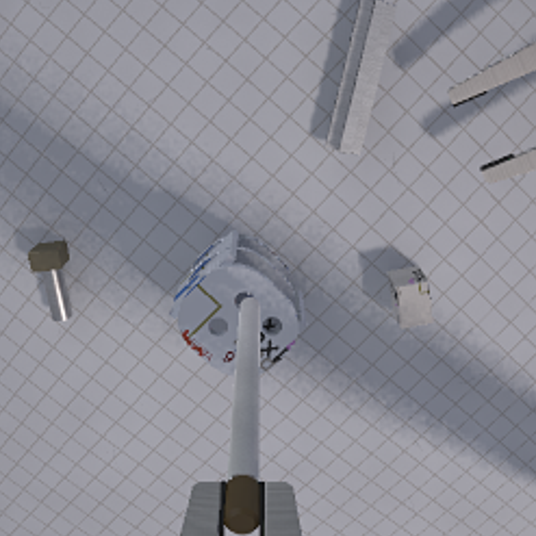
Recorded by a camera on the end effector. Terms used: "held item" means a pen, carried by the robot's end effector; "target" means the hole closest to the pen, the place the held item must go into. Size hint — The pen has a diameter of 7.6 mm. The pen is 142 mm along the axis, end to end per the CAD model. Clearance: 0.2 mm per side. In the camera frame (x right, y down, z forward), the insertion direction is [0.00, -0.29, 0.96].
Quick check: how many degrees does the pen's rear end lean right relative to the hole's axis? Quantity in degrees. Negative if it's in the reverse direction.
0
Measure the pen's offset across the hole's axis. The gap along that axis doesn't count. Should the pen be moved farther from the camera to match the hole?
Yes
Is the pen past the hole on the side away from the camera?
No
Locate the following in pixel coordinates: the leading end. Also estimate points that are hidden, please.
(250, 293)
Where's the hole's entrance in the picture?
(244, 301)
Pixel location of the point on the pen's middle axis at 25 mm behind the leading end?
(249, 317)
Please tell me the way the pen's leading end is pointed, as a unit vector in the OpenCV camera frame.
[-0.01, -0.29, 0.96]
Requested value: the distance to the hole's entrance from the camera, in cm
28.2 cm
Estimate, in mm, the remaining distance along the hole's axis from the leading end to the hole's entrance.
2 mm
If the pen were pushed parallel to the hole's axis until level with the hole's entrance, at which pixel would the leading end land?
(250, 291)
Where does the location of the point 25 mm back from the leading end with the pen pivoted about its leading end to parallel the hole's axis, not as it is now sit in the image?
(249, 317)
